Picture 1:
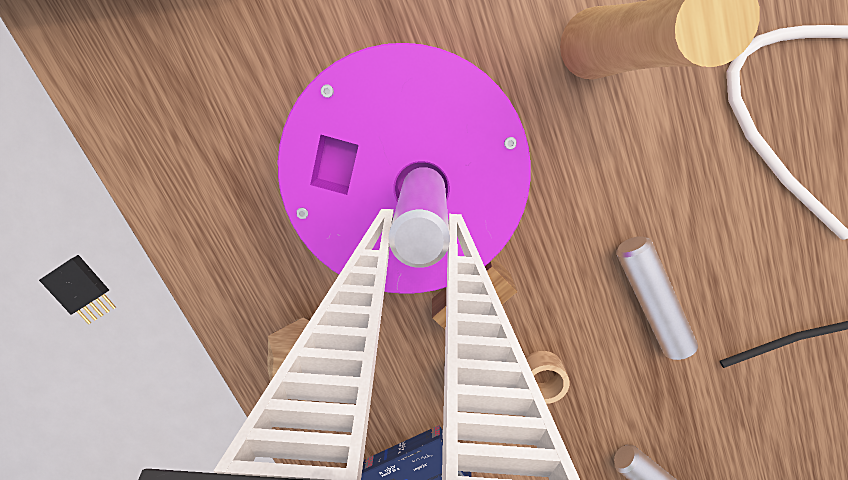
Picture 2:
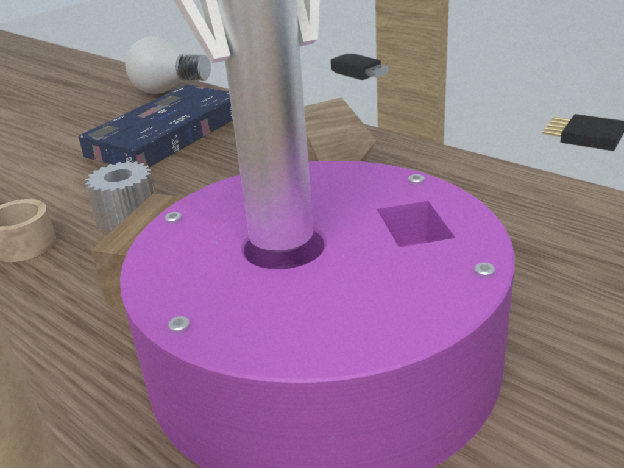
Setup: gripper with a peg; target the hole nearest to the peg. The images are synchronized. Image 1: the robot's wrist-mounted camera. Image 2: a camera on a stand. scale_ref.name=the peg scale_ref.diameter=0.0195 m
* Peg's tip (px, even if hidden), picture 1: [423, 187]
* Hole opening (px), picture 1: [421, 189]
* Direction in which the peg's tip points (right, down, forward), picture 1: [0.02, -0.32, 0.95]
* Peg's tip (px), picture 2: [281, 238]
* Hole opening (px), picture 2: [283, 244]
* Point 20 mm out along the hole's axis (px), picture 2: [277, 186]
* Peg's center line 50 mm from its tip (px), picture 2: [264, 77]
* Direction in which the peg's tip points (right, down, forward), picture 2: [0.07, 0.85, 0.52]
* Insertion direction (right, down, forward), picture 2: [0.07, 0.85, 0.52]
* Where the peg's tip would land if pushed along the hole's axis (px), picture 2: [282, 248]
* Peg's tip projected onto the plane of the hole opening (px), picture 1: [423, 185]

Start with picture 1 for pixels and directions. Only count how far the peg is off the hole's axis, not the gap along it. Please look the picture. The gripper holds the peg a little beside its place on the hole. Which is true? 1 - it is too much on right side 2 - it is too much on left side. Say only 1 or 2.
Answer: 1

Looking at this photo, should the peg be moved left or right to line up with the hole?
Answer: It should be moved left.

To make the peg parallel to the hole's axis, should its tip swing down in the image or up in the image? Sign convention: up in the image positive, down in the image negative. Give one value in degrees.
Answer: 0.1

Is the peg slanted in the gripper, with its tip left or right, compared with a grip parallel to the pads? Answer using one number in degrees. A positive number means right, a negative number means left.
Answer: 0.2

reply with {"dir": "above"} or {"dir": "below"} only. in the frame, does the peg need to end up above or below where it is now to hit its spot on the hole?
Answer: {"dir": "below"}

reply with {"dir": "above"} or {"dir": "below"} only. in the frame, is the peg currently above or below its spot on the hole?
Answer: {"dir": "above"}
